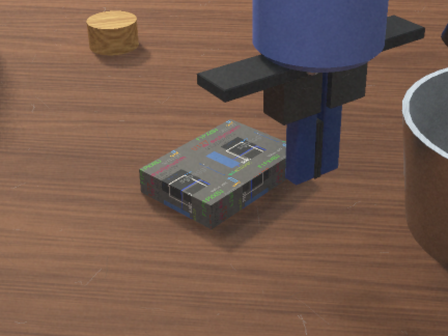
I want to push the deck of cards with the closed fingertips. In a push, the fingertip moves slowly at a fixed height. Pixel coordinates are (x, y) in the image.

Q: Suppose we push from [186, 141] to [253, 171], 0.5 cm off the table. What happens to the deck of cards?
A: It slides, and turns clockwise by about 30° (seen from above).
